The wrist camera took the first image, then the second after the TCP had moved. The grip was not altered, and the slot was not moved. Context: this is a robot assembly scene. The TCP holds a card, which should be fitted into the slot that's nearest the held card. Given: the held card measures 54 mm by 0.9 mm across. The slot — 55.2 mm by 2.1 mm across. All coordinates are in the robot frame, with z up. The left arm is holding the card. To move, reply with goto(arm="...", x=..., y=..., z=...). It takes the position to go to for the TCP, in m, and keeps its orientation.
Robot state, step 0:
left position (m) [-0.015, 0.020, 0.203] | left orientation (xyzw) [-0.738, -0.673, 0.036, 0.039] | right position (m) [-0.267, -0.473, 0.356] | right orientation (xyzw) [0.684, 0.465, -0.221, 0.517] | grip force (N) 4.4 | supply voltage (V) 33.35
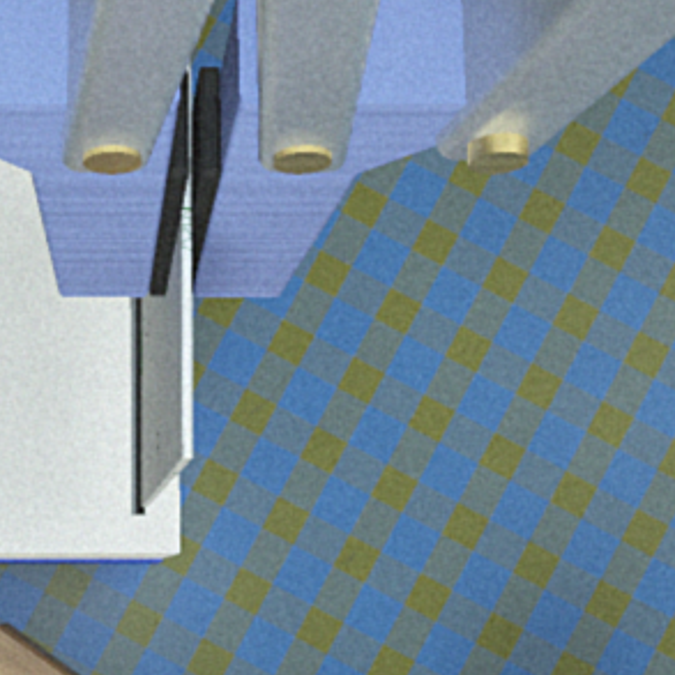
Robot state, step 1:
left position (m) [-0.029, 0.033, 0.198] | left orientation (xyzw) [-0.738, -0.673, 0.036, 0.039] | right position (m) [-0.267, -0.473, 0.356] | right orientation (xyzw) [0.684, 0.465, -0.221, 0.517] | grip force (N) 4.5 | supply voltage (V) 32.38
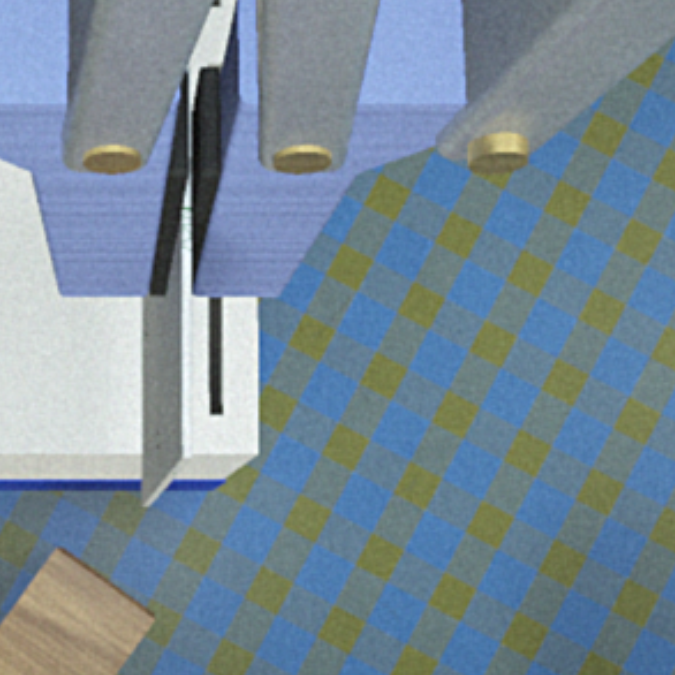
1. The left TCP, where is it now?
[-0.029, 0.033, 0.198]
